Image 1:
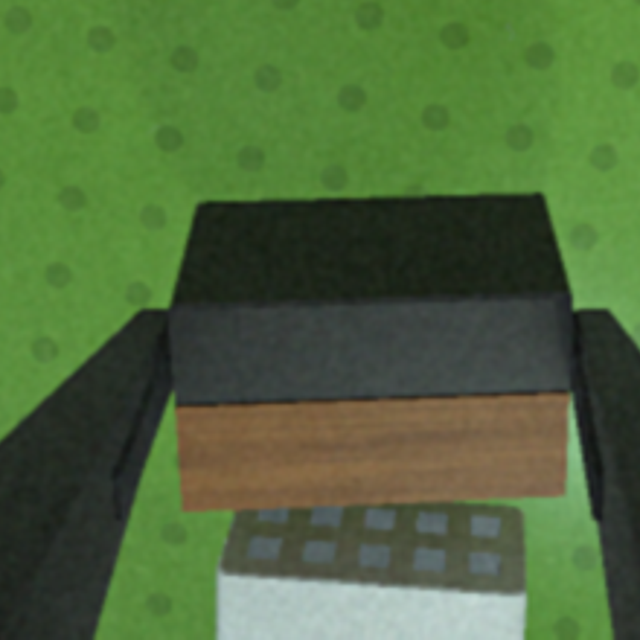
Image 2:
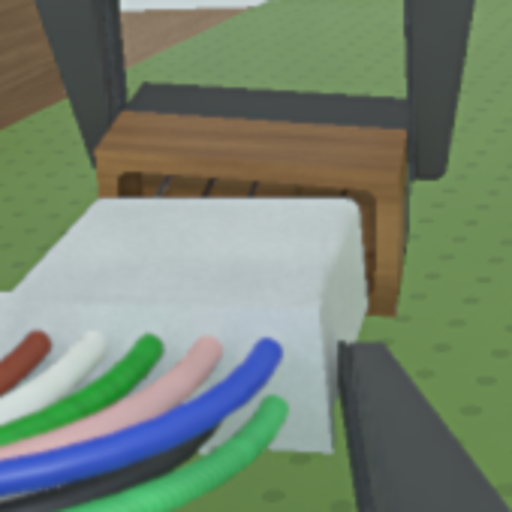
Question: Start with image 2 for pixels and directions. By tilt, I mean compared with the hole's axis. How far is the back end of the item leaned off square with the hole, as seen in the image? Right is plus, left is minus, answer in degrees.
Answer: -4°
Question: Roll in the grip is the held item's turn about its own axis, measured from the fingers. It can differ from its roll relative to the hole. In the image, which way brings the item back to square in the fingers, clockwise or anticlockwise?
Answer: clockwise
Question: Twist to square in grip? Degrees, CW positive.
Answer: +5°
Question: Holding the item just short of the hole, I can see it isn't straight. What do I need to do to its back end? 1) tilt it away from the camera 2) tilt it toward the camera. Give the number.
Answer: 1
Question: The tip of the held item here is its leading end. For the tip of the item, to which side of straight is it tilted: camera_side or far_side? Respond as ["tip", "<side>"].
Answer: ["tip", "far_side"]
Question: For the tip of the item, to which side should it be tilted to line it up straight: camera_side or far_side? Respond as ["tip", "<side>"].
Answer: ["tip", "camera_side"]
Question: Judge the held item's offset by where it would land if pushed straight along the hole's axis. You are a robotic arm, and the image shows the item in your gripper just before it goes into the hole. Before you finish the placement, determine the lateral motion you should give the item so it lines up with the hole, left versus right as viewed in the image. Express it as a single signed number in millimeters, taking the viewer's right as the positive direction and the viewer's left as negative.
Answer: +1 mm
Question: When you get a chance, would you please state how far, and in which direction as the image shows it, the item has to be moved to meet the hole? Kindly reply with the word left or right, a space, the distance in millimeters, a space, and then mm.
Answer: right 1 mm
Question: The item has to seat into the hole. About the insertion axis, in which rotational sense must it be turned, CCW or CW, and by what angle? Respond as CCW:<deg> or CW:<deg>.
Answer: CW:6
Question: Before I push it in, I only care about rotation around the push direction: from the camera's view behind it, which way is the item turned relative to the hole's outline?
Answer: Counterclockwise
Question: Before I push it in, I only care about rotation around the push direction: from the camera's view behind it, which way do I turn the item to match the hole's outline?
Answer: Clockwise
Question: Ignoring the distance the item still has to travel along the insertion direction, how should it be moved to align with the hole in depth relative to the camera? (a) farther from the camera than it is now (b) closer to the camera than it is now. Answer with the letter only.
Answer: a
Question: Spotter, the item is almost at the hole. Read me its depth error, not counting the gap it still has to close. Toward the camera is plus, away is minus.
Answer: +3 mm
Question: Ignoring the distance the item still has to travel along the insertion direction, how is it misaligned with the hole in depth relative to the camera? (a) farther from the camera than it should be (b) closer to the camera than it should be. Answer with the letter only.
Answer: b
